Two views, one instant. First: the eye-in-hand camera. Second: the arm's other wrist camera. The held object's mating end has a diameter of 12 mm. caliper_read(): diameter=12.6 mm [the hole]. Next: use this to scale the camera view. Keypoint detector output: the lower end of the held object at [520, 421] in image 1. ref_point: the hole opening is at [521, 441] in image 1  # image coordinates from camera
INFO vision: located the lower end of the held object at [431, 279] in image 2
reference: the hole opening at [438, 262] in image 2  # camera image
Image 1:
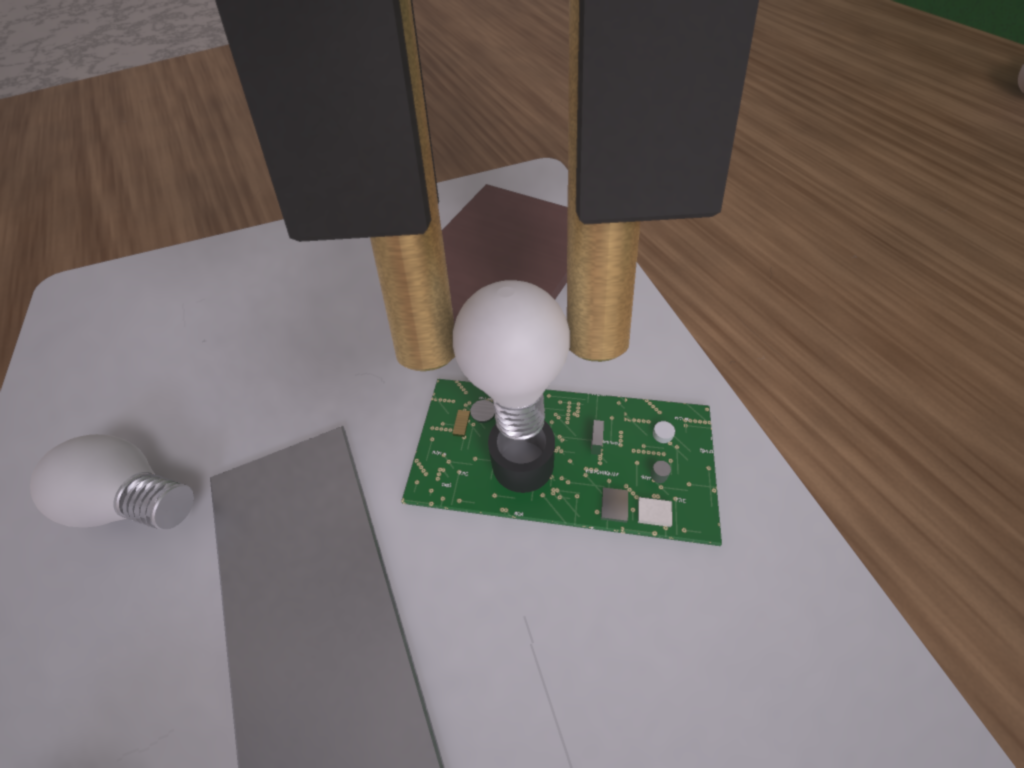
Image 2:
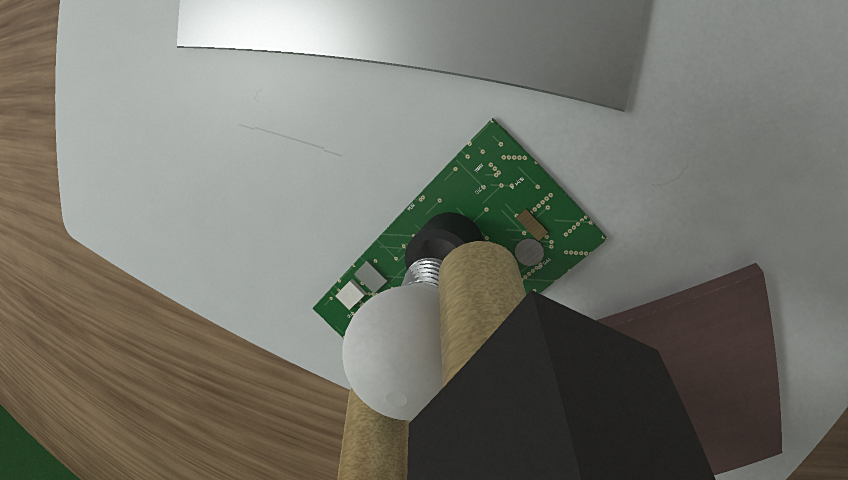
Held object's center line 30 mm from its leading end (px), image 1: [509, 326]
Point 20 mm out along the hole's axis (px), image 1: [518, 398]
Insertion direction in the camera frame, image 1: [0.05, 0.58, 0.82]
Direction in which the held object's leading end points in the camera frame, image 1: [0.09, 0.69, 0.71]
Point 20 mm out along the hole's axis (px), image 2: [411, 302]
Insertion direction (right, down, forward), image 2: [0.30, -0.36, 0.88]
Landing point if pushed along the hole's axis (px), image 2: [441, 265]
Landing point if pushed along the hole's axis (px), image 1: [521, 437]
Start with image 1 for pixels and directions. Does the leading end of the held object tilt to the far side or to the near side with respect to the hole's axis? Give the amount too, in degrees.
Near side, 9°
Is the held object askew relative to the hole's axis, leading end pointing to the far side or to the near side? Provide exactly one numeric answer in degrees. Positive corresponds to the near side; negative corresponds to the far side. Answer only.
9
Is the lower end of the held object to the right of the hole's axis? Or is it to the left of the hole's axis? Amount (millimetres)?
0 mm
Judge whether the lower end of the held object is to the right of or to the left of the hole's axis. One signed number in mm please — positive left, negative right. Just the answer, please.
0
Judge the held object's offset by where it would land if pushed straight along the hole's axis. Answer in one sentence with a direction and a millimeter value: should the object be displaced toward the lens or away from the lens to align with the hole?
It should be displaced 1 mm toward the lens.
